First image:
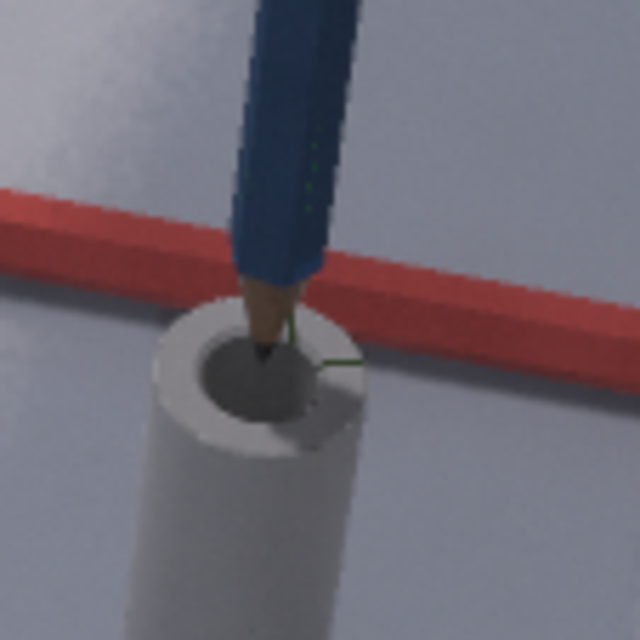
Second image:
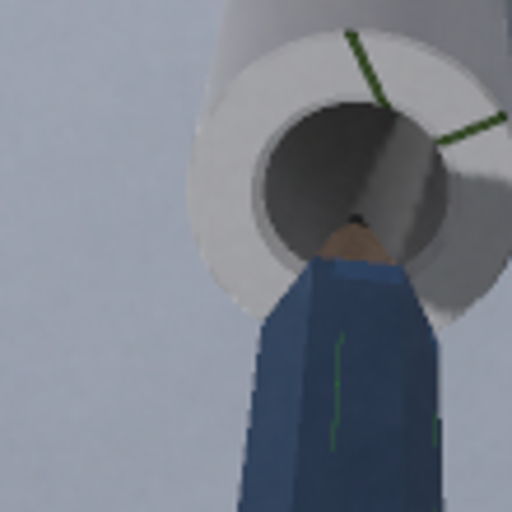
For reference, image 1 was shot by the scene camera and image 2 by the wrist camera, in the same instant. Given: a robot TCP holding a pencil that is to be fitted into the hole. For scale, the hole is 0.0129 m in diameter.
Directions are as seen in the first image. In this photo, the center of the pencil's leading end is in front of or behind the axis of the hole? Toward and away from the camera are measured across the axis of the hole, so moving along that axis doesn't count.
In front

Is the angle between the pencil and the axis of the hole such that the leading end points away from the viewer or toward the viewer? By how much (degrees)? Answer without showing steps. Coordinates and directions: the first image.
0°
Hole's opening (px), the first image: (261, 373)
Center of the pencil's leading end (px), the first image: (261, 359)
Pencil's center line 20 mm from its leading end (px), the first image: (279, 229)
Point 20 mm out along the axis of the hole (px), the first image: (278, 244)
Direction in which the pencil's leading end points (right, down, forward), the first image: [-0.05, 0.74, 0.67]
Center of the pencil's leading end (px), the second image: (355, 221)
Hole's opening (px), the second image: (356, 194)
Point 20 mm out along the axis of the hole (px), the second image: (350, 326)
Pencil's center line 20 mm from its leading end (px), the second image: (348, 359)
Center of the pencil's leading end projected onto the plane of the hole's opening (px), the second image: (356, 204)
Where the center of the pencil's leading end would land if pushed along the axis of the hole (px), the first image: (259, 378)

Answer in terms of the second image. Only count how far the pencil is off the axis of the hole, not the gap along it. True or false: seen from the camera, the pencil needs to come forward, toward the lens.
True
